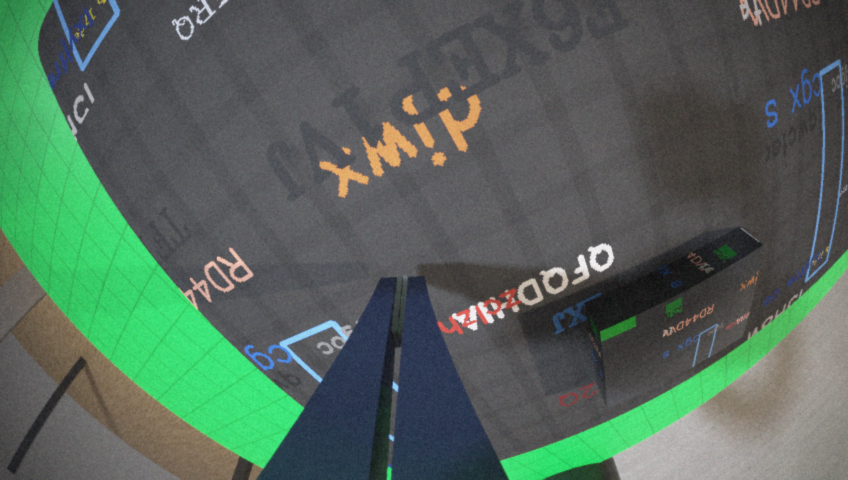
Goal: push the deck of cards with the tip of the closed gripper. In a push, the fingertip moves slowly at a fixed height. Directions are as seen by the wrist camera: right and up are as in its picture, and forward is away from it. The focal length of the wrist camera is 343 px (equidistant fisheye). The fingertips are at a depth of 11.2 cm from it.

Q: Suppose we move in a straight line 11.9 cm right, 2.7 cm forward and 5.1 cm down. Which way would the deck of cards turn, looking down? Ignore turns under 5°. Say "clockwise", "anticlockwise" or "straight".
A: anticlockwise

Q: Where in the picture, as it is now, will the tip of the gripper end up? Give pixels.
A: (647, 368)

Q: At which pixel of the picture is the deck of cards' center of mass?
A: (678, 323)

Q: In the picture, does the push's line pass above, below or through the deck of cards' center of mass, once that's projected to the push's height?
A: Below it

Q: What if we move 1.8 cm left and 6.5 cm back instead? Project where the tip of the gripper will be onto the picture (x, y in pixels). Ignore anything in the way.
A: (258, 335)

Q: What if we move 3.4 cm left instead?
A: (303, 281)

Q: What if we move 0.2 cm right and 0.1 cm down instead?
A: (409, 285)
